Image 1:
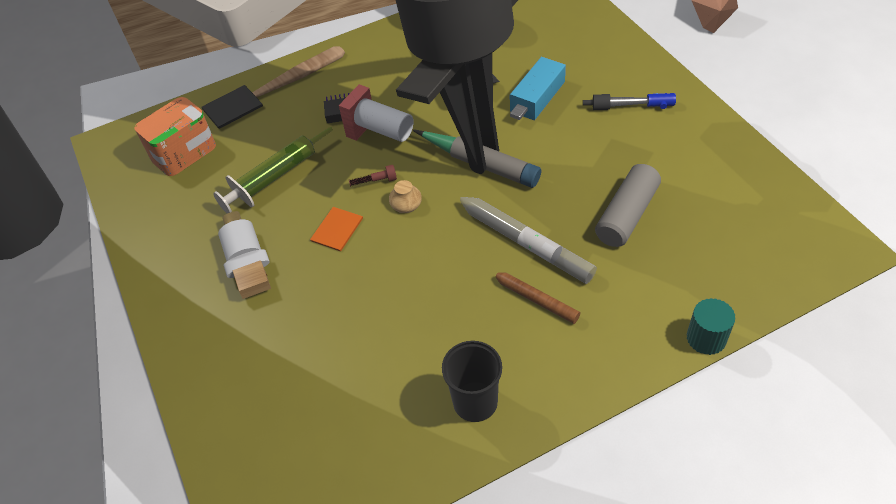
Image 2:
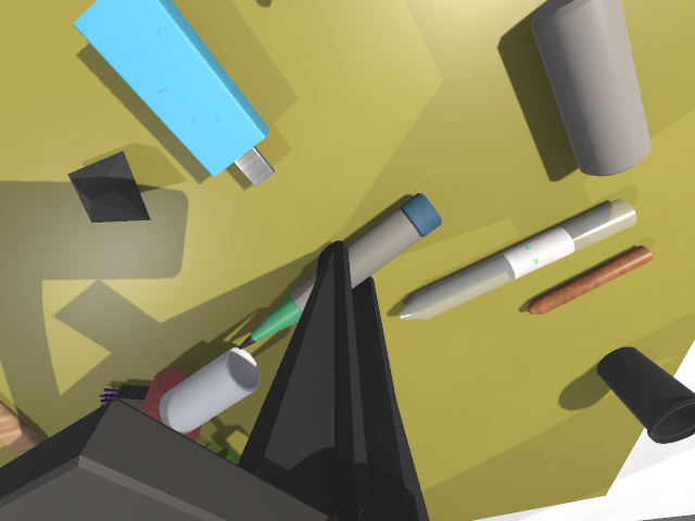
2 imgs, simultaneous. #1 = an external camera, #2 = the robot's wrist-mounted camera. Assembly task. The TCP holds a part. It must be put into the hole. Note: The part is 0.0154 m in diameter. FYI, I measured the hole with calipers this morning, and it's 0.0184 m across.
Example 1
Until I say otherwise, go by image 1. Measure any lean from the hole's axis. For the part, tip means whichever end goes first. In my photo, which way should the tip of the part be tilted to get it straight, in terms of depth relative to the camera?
Away from the camera
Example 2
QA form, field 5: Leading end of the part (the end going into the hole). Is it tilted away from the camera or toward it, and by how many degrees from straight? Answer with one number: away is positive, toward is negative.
-2°
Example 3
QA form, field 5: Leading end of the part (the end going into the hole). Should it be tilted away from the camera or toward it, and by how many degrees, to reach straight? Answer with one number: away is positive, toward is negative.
2°
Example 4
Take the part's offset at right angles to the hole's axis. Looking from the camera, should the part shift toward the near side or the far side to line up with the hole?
Near side
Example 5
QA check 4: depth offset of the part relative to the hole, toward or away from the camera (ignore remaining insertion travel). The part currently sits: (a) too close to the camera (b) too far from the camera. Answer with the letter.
b
